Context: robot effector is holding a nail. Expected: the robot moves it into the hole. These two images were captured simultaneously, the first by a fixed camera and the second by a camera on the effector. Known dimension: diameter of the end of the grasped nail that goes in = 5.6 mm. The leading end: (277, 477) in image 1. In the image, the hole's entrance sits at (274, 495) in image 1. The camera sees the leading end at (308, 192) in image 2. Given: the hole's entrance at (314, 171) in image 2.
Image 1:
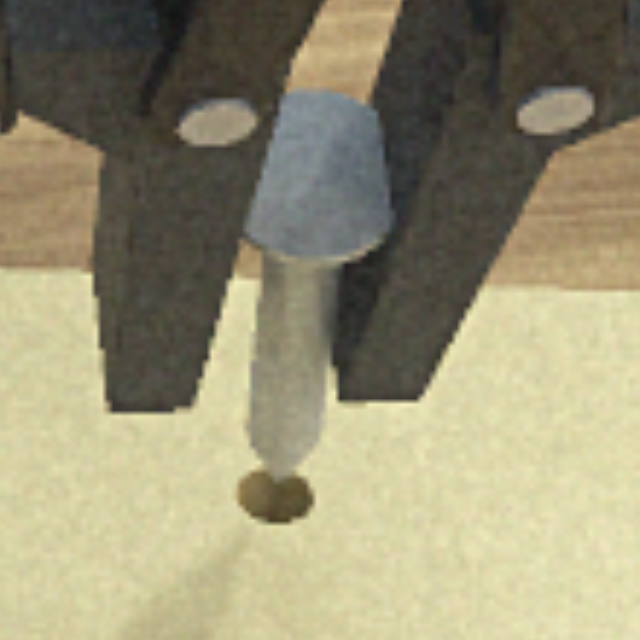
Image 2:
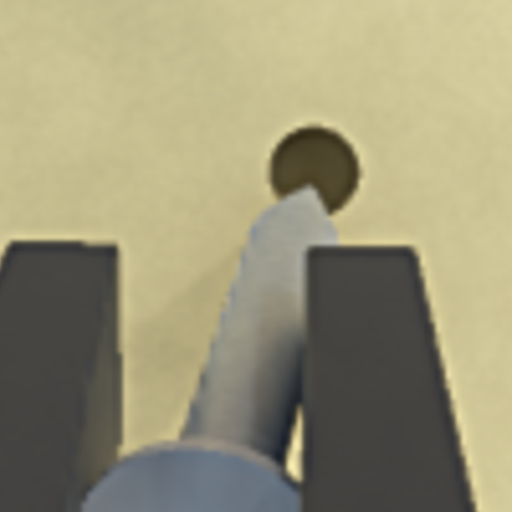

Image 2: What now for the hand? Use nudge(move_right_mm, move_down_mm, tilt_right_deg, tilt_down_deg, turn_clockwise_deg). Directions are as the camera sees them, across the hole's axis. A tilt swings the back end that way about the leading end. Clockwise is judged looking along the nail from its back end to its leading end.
nudge(0.3, -1.2, 6, -19, 0)
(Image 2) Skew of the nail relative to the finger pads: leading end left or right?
right
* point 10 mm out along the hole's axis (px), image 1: (288, 399)
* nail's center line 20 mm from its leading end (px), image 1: (291, 356)
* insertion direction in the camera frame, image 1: [-0.05, 0.64, 0.76]
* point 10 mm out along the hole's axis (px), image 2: (313, 178)
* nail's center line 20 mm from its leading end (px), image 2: (269, 326)
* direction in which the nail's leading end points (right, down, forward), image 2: [0.07, -0.38, 0.92]
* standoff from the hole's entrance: 3.2 mm
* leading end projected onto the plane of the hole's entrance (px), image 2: (309, 190)
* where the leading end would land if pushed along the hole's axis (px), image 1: (273, 506)
